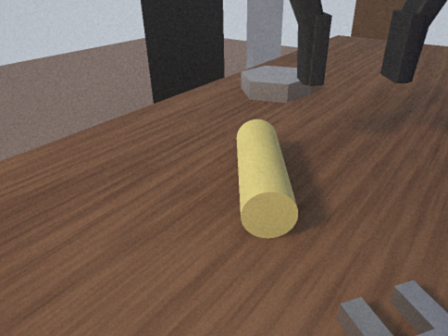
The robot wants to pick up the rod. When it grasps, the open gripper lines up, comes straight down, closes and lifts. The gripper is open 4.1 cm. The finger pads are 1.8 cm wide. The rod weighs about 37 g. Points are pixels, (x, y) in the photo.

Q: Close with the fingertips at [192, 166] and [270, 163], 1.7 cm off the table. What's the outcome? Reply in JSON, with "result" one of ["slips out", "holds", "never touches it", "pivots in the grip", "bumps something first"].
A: {"result": "bumps something first"}
